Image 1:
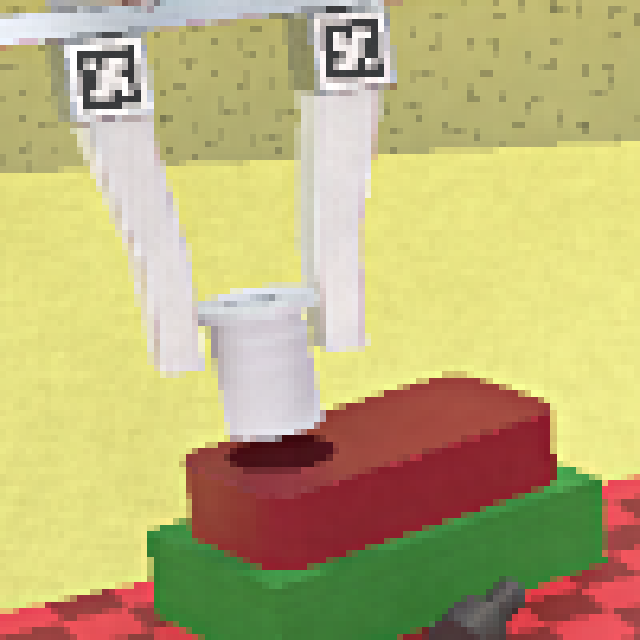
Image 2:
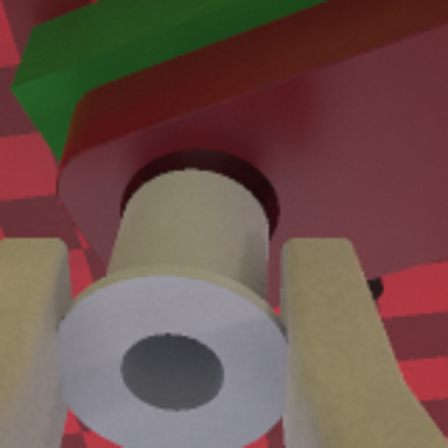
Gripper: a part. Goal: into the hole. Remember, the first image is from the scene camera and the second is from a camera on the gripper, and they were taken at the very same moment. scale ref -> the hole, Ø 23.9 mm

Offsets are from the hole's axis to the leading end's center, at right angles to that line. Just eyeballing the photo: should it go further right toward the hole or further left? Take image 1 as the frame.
It should go further right.
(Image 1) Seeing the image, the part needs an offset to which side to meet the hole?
The right
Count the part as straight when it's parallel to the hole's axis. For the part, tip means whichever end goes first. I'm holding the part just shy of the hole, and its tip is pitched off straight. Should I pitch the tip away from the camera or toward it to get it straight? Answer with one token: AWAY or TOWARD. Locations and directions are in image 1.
AWAY
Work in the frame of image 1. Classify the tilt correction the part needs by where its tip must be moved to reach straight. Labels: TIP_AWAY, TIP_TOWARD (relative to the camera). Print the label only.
TIP_AWAY
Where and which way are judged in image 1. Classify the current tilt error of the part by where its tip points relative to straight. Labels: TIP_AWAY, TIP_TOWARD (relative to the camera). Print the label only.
TIP_TOWARD
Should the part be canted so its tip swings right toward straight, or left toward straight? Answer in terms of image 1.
Left
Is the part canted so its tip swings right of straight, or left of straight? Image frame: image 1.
Right
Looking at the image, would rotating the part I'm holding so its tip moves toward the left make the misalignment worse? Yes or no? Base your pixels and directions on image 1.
No
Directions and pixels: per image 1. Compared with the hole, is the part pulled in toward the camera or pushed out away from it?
Pushed out
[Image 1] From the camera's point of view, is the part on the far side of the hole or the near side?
The far side
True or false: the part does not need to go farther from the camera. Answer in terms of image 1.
True
